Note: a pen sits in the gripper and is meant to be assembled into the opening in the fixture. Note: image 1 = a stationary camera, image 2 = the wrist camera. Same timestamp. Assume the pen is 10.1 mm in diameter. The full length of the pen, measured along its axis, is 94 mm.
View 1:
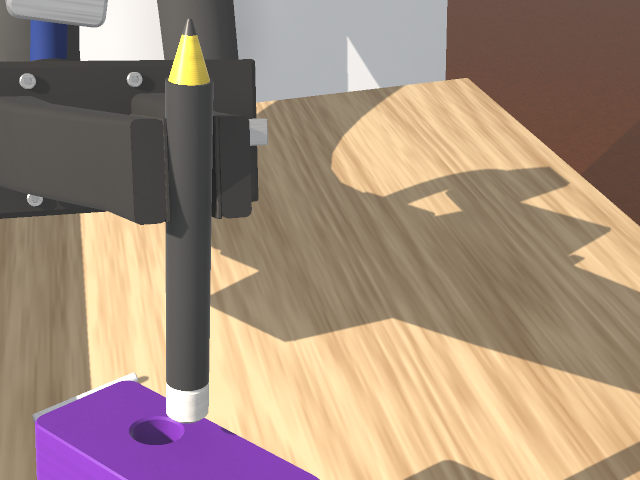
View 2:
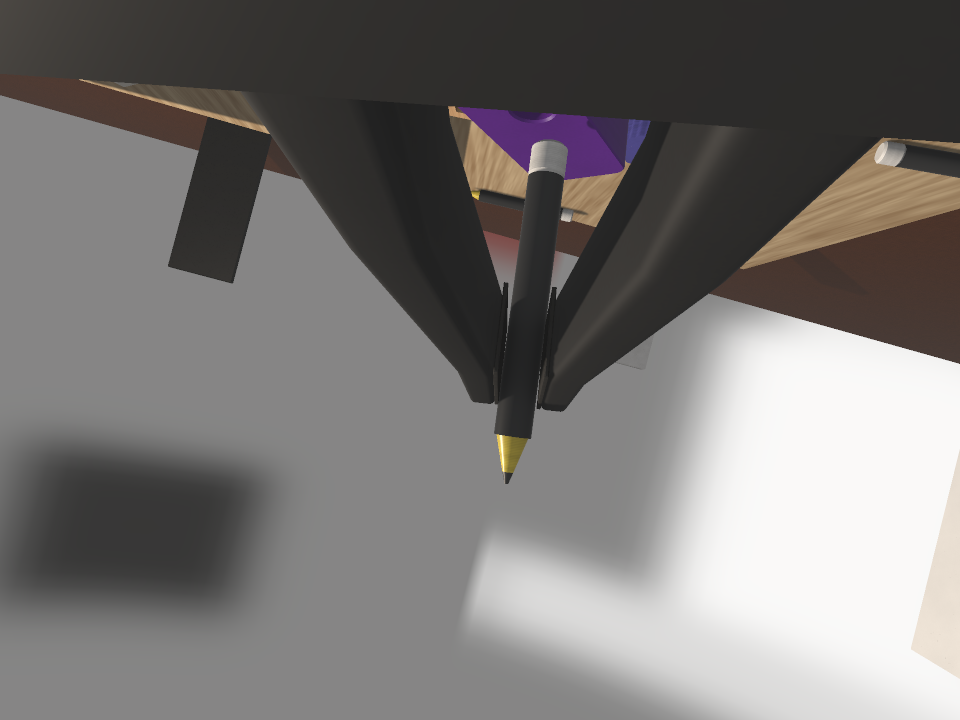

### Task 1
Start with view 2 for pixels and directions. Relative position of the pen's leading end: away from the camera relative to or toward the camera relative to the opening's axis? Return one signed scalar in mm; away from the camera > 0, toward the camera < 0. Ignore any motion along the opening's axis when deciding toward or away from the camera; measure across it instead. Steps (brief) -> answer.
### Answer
View 2: leading end at (550, 146), opening at (532, 110)
View 1: leading end at (187, 414), opening at (156, 430)
Let g be the gap along the axis, d the offset away from view 2's camera, and s the offset to the right in view 2
s ≈ 6.0 mm
In view 2 it looks 8.7 mm out along the axis: 0.87 g + 0.49 d - 0.01 s = 8.7
In view 1 it looks 3.7 mm out along the axis: 0.85 g - 0.51 d + 0.13 s = 3.7
Solving: g = 6.9 mm, d = 5.7 mm
So: +5.7
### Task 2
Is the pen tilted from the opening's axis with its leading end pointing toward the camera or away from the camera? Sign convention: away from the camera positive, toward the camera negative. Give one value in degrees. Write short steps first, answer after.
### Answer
Leading end at (550, 146)
50 mm back along its center line: (527, 322)
If it were straight, that would be at (532, 321)
The difference has a component of 0.7 px away from the camera
At about 0.67 px/mm, that's 0.7 / 0.67 = 1.0 mm
Its tail end leans asin(1.0 / 50) = 1° that way, so its leading end points toward the camera
So: -1
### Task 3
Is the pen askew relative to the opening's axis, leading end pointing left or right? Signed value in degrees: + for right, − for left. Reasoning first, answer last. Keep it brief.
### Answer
Leading end at (550, 146)
50 mm back along its center line: (527, 322)
If it were straight, that would be at (532, 321)
The difference has a component of 4.5 px left
At about 3.7 px/mm, that's 4.5 / 3.7 = 1.2 mm
Its tail end leans asin(1.2 / 50) = 1° that way, so its leading end points right
So: +1
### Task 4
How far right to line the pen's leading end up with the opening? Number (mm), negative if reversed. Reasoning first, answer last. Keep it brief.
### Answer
Leading end at (550, 146), opening at (532, 110)
Gap along the axis ≈ 6.8 mm
Pushed straight in, it lands at (552, 123)
Its miss has a component of 21.7 px right
Scale that way ≈ 3.63 px/mm
Offset = 21.7 / 3.63 = 6.0 mm
So: -6.0
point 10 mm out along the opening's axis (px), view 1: (157, 394)
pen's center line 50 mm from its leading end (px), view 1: (188, 219)
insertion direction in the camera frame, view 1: [-0.07, 0.93, 0.35]
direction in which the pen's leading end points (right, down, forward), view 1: [-0.05, 0.92, 0.38]
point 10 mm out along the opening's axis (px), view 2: (528, 145)
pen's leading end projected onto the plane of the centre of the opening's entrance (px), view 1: (186, 438)
